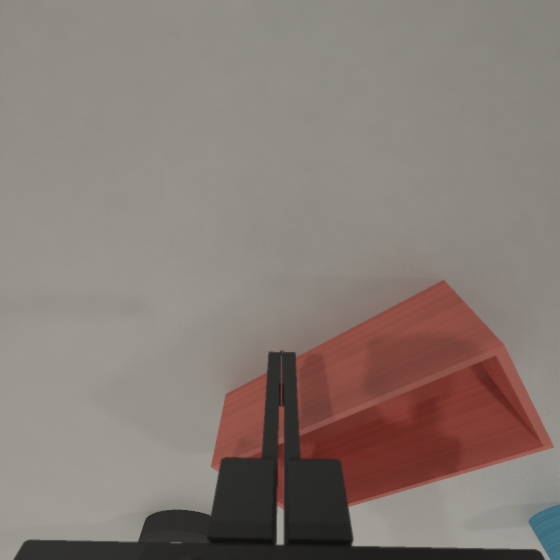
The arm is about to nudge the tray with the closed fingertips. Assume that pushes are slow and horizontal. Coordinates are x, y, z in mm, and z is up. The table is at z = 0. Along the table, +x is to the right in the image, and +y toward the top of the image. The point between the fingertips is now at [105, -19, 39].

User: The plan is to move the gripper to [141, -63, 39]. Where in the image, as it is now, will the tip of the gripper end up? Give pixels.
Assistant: [353, 423]

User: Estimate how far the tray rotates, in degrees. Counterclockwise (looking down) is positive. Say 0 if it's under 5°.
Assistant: 0
